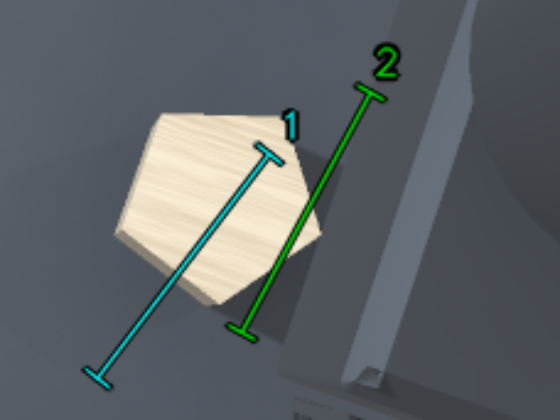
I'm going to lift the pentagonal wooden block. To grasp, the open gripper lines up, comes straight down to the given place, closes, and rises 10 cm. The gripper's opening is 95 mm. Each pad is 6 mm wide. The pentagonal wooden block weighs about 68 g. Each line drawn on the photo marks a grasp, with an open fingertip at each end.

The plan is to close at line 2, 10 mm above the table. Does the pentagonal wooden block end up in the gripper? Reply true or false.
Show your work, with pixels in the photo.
Open fingertips: [241, 332] and [370, 92]
Way in: clear.
The fingers overlap it by 31 mm from their tips.
They only catch its edge, so the first finger pushes it aside.
Answer: false
